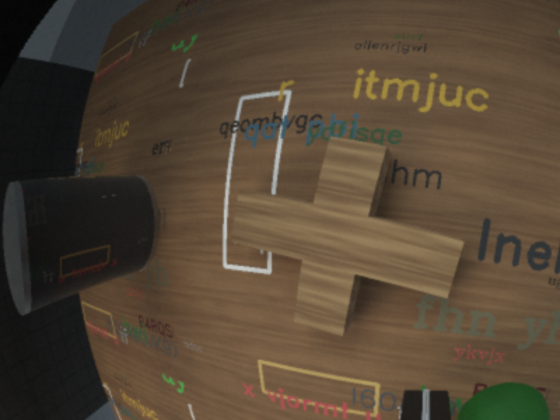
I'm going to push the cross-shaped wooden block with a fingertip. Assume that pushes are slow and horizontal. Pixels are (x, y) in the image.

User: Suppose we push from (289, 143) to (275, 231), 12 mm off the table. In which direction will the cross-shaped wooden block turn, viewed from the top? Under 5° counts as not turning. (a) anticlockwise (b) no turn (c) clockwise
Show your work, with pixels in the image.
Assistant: In the image, it goes mostly down.
The center of mass is at (339, 237).
The push's line passes left of the center of mass.
Pushing down, left of the center of mass, turns it counterclockwise.
Answer: a
